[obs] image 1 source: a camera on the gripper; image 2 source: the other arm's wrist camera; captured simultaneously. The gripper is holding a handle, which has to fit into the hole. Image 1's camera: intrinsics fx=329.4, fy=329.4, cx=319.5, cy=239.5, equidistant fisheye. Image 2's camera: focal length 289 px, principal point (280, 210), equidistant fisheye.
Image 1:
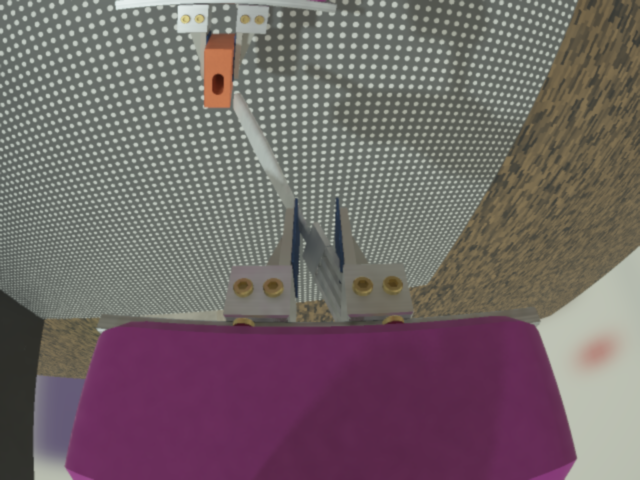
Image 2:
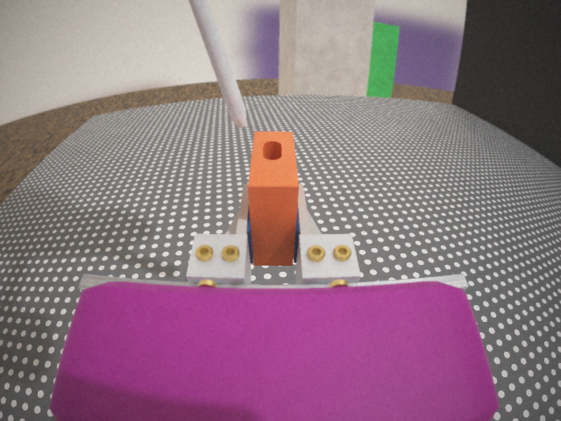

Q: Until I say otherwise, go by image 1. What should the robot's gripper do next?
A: Tilt the handle's tail end 16.3° left and 2.1° to the near side, pivoting on its leading end. Twist it 2.5° counterclockwise, as seen from its tail end. Move the handle 11.4 mm left and 3.9 mm to the near side. Then push it straight in.
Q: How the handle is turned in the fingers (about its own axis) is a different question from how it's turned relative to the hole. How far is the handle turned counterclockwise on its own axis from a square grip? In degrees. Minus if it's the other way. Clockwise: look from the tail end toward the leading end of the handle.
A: -14.9
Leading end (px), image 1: (235, 98)
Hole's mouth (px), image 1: (217, 84)
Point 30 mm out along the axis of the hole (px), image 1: (212, 106)
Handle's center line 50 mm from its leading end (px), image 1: (262, 150)
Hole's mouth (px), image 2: (272, 150)
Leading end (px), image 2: (242, 124)
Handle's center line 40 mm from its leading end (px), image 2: (205, 18)
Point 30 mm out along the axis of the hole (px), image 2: (272, 68)
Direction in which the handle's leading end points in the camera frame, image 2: [0.26, 0.75, 0.60]
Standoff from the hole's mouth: 7.8 mm
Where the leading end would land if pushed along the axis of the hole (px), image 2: (243, 143)
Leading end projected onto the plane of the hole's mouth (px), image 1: (236, 93)
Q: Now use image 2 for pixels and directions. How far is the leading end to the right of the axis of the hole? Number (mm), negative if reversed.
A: -10.4
